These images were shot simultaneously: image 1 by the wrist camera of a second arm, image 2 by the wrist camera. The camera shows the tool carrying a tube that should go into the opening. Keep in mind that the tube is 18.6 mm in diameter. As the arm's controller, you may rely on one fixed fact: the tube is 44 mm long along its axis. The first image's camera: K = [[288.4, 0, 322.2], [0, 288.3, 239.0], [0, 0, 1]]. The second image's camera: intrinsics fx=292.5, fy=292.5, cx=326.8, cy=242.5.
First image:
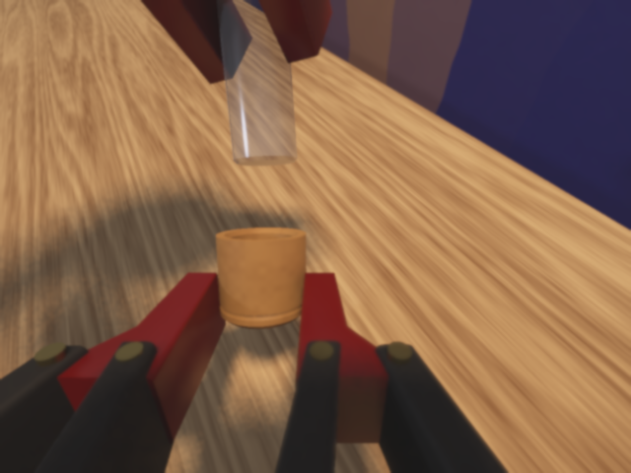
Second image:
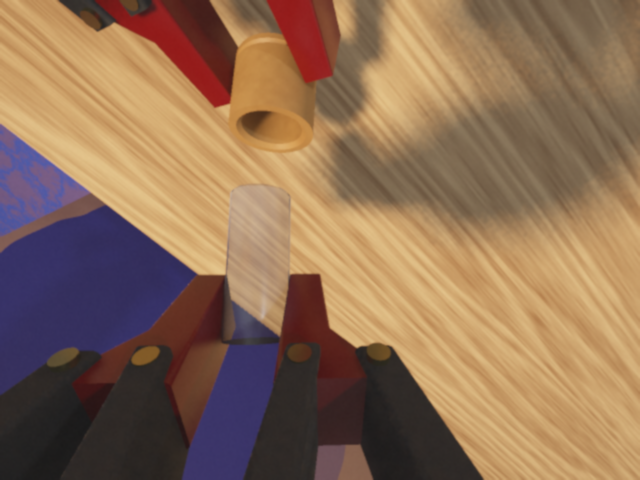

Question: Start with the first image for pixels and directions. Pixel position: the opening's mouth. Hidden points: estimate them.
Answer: [262, 233]

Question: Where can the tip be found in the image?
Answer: [266, 163]

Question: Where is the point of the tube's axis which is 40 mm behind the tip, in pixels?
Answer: [253, 13]

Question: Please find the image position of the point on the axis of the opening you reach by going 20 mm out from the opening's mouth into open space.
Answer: [260, 167]

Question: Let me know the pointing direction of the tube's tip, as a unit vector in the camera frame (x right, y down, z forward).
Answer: [0.06, 0.98, 0.17]

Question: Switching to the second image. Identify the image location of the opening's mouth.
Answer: [271, 132]

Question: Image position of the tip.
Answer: [261, 194]

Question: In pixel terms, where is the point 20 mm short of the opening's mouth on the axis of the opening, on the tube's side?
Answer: [266, 190]

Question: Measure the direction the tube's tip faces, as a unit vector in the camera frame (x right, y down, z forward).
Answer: [-0.01, -0.98, 0.21]

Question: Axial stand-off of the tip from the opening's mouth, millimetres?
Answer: 21 mm

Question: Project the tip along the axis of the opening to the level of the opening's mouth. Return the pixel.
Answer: [266, 133]

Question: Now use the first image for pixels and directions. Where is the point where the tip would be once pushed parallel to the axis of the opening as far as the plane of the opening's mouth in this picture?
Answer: [268, 233]

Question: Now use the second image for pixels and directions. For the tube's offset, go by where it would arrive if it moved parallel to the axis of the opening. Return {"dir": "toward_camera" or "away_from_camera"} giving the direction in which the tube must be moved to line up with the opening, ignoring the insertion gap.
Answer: {"dir": "toward_camera"}

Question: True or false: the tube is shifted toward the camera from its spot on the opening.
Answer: False

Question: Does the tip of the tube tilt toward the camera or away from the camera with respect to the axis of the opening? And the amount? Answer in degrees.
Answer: away, 1.7°

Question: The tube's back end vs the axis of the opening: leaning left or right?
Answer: right

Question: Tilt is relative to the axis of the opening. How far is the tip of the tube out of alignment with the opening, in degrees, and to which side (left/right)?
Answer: 3.1 degrees, left

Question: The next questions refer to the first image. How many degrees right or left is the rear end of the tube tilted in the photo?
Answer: 3.3° left.

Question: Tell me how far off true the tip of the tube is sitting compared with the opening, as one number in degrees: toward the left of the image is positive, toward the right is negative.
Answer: -3.3°
